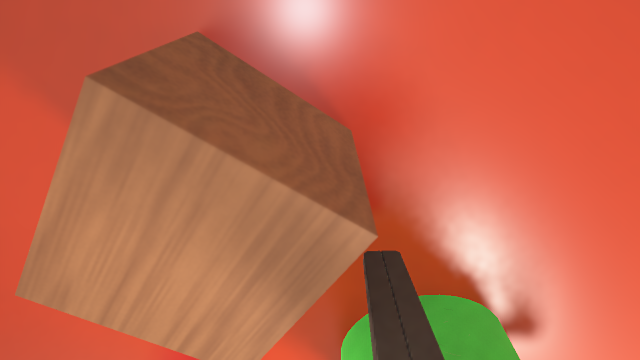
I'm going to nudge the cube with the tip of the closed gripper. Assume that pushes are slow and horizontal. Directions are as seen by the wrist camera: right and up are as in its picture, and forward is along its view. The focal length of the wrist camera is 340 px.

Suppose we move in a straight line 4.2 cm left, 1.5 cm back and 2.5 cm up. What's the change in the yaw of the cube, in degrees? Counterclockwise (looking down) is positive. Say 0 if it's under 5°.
0
